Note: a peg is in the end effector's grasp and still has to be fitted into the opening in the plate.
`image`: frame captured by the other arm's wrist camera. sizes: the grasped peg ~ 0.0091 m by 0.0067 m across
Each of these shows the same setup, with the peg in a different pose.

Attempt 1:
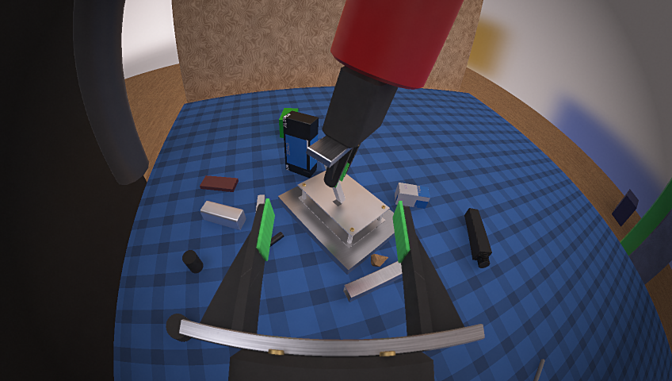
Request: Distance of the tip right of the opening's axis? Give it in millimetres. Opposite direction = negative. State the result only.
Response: 3
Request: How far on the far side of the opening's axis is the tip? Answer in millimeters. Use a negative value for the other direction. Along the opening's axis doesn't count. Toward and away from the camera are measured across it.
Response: -1
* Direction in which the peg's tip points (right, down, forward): [0.25, 0.70, 0.67]
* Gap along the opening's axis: 6 mm

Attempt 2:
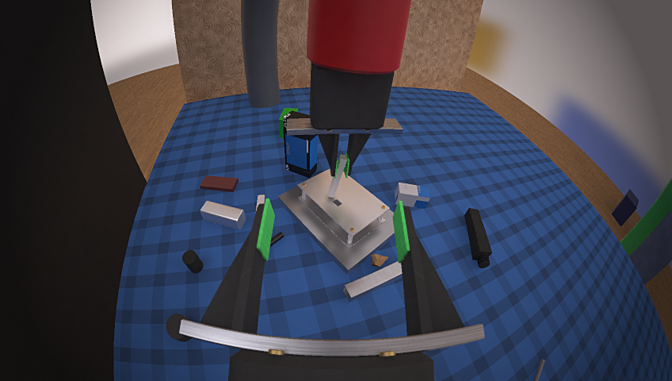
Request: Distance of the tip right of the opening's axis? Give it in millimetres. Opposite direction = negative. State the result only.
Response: -8
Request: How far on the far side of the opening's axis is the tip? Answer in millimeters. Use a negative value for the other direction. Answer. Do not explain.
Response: 9
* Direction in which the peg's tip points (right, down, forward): [-0.27, 0.75, 0.61]
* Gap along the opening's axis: 2 mm

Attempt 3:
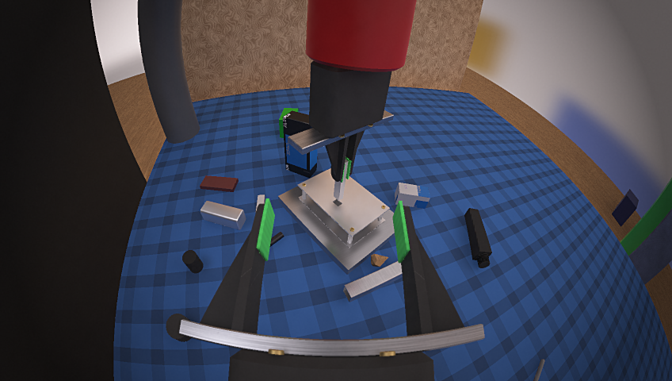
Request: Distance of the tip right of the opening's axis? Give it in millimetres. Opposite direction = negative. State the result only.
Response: 0
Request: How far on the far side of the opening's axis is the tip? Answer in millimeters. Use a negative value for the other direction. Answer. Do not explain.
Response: 2
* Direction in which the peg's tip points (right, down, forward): [-0.08, 0.71, 0.70]
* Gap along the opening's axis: 7 mm

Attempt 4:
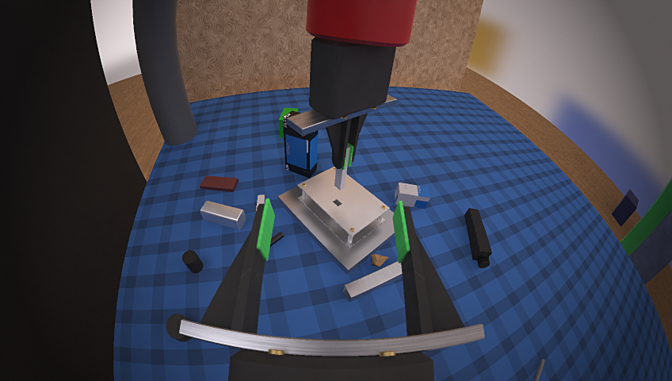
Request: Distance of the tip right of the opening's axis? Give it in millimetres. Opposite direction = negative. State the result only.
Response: 0
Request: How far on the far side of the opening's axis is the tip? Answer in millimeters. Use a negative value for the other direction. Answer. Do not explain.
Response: 0
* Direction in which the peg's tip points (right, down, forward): [-0.08, 0.71, 0.70]
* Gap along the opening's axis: 25 mm

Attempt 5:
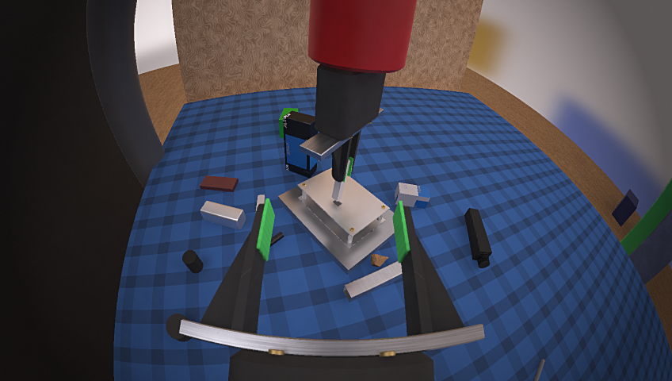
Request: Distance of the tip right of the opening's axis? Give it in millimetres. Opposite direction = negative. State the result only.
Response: -2
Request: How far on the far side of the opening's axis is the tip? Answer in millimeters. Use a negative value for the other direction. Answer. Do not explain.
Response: 1
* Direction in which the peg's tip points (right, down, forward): [-0.16, 0.77, 0.62]
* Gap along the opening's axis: 5 mm

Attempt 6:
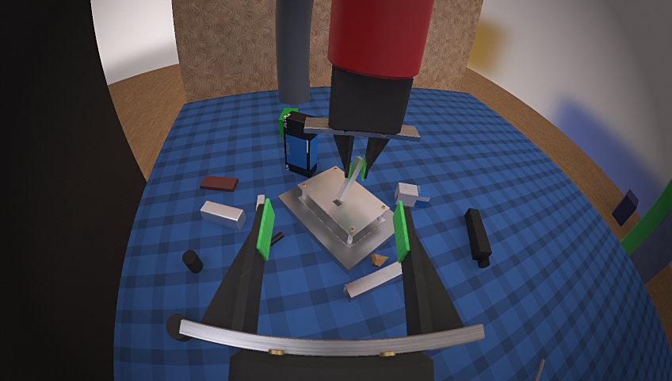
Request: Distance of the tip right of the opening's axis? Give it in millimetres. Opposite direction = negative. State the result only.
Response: 3
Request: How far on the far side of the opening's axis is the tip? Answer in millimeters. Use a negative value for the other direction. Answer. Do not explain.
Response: 3
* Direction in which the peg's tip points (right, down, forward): [-0.41, 0.83, 0.37]
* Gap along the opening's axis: 4 mm

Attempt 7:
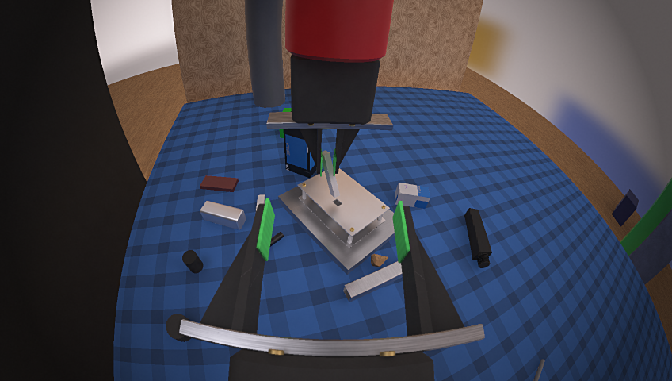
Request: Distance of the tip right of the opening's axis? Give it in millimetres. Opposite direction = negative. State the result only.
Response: -3
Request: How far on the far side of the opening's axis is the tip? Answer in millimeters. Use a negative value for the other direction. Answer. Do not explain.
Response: -1
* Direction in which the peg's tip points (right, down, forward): [0.20, 0.80, 0.57]
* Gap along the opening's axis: 13 mm

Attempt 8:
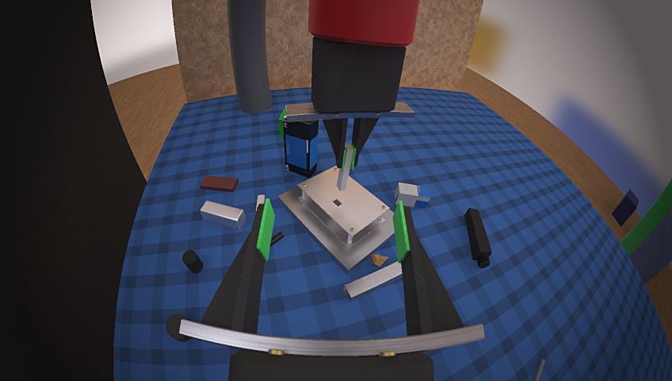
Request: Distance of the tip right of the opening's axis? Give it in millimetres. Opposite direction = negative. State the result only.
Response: 2
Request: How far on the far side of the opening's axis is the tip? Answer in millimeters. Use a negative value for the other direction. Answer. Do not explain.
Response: -1
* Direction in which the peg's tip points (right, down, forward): [-0.12, 0.71, 0.69]
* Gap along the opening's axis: 25 mm
